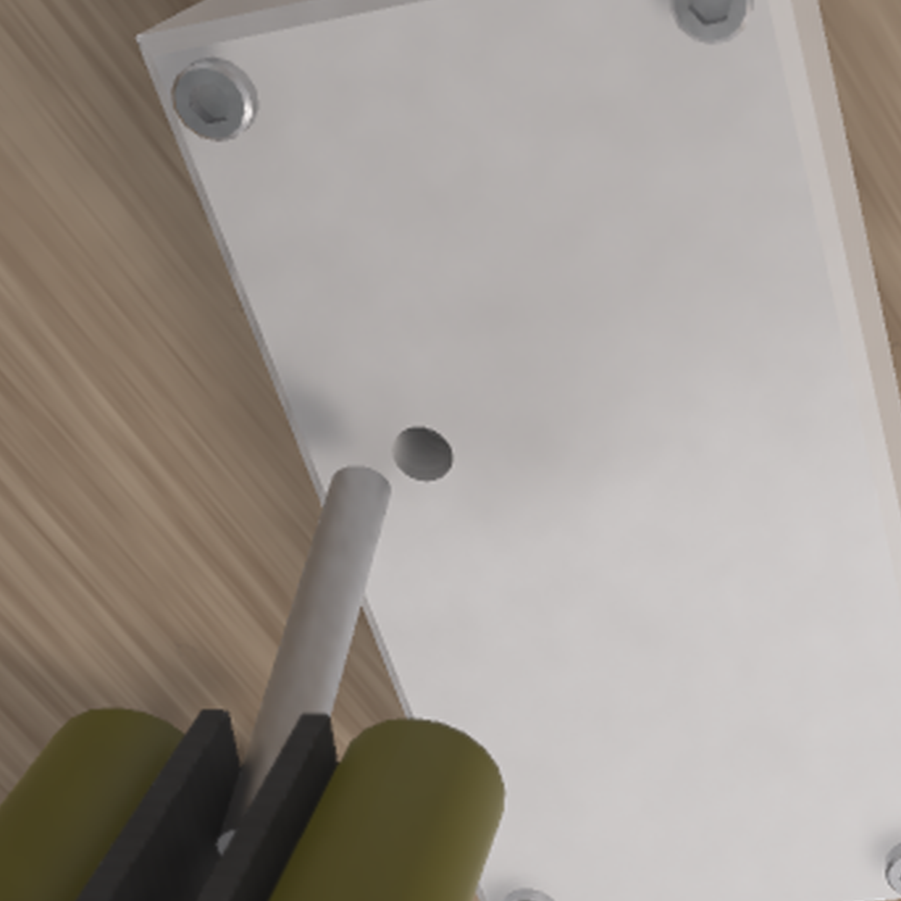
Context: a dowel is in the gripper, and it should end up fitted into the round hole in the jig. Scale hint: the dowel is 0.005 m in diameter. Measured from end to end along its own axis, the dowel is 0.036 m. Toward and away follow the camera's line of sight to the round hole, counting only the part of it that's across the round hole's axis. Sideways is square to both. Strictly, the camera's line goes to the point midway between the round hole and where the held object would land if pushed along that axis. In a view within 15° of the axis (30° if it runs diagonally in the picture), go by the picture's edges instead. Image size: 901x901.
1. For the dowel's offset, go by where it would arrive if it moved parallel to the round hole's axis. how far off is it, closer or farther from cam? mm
farther, 2.9 mm
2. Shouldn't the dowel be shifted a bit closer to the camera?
Yes
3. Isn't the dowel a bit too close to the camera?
No
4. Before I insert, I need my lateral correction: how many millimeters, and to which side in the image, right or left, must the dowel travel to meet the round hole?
2.9 mm, right
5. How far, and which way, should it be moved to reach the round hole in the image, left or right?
2.9 mm right
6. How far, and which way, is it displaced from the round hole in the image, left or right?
2.9 mm left
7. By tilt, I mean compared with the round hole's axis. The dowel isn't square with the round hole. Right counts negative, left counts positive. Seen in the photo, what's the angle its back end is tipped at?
-12°
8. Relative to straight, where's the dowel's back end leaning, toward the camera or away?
It's leaning away from the camera.
